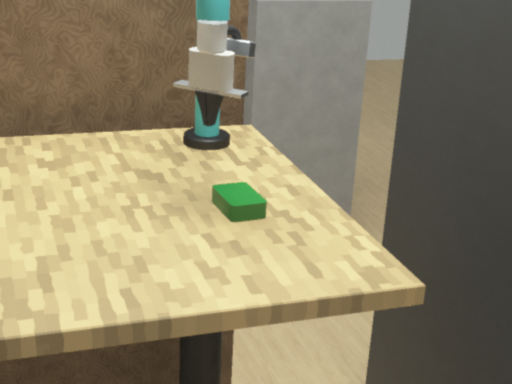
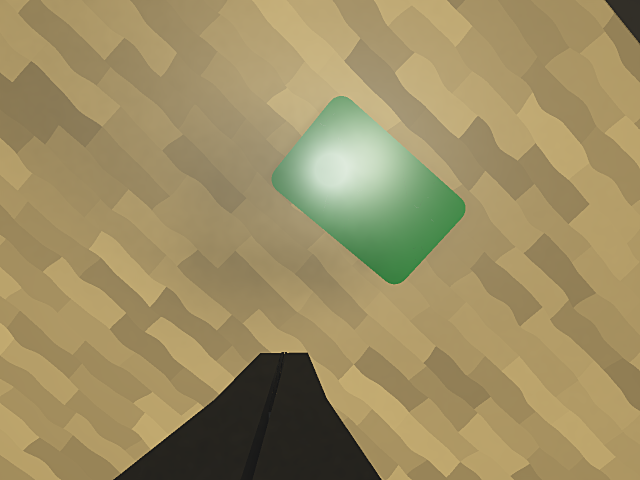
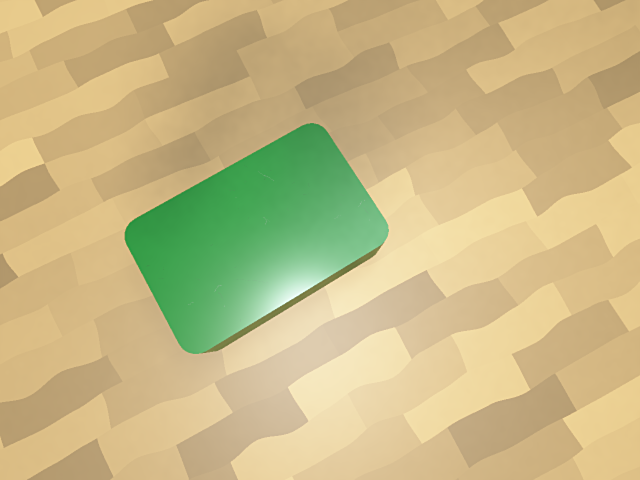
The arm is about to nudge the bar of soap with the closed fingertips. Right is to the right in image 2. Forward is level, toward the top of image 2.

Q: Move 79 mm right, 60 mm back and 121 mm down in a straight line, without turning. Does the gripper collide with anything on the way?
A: No
